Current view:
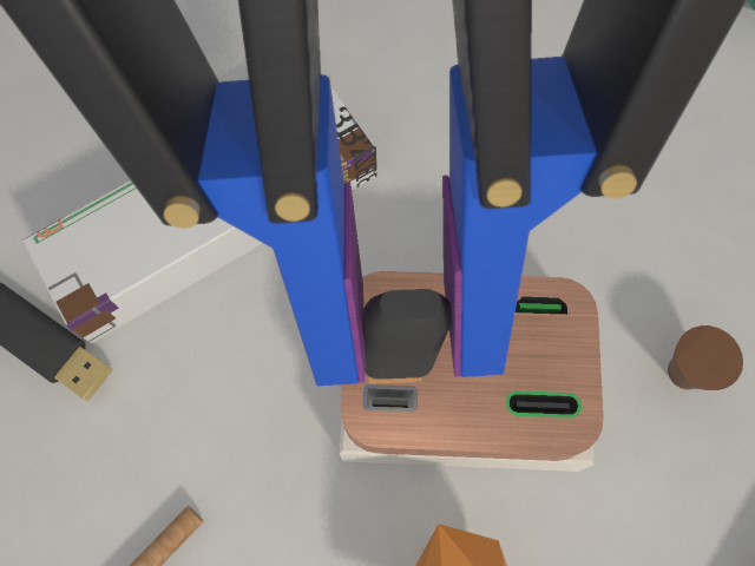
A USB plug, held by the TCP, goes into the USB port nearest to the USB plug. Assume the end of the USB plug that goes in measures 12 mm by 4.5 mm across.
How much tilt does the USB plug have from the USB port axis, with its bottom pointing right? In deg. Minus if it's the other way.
-3
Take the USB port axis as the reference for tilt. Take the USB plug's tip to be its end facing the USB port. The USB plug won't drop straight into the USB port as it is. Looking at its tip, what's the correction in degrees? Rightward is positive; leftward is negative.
+3°
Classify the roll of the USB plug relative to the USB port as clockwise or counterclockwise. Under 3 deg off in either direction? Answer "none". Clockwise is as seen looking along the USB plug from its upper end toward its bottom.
Counterclockwise
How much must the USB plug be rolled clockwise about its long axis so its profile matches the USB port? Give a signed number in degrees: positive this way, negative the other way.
+5
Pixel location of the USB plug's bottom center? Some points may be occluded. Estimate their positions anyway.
[394, 373]
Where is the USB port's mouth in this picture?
[390, 398]
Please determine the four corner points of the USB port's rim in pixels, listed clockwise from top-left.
[367, 388], [413, 390], [413, 408], [366, 406]
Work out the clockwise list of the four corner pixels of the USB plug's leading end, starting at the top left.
[368, 364], [420, 362], [421, 381], [369, 384]
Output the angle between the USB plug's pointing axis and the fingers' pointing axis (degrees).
24
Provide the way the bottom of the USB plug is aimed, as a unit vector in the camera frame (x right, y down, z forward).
[-0.03, 0.33, 0.94]
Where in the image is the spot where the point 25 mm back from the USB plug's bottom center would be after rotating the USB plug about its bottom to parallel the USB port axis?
[395, 346]
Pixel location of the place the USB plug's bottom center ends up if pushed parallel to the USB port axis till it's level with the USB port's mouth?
[394, 396]
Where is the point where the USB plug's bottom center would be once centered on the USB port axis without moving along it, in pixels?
[390, 375]
